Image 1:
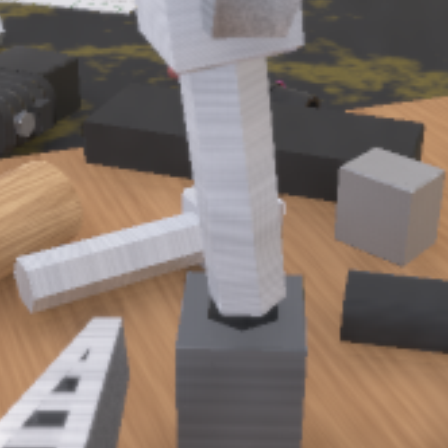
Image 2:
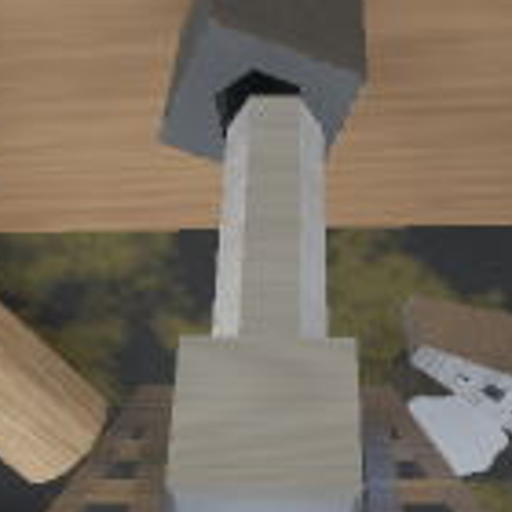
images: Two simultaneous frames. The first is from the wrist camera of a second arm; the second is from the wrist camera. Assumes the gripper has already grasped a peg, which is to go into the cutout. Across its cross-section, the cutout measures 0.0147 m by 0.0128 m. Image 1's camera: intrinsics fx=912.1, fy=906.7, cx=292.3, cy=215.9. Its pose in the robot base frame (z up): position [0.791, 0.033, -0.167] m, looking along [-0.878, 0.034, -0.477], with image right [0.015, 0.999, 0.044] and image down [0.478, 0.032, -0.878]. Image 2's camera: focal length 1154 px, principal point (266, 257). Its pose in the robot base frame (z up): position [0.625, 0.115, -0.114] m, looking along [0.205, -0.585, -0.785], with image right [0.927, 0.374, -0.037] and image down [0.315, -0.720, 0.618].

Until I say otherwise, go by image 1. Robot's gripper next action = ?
Tilt the peg's tail end 6 degrees right and 3 degrees to the far side, pivoting on its tip. Twist it 22 degrees clockwise, as seen from its tail end. Move the peg 1 mm left and 2 mm to the far side. Then push it straight in.
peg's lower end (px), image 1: (247, 294)
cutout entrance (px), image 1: (243, 307)
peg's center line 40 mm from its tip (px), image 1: (224, 90)
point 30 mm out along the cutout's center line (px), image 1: (246, 159)
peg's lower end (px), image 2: (274, 128)
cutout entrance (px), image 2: (260, 112)
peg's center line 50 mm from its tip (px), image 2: (268, 400)
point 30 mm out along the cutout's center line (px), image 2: (250, 232)
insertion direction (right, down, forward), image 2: [0.04, -0.62, 0.78]
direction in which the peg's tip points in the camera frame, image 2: [0.02, -0.71, 0.70]
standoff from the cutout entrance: 4 mm
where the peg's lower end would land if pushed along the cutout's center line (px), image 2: (275, 113)
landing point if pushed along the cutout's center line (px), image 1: (247, 314)
